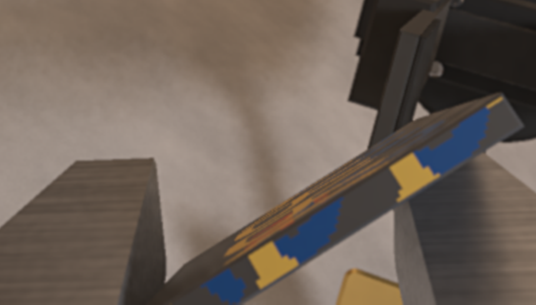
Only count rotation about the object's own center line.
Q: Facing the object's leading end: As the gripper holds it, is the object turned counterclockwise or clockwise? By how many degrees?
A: clockwise, 29°
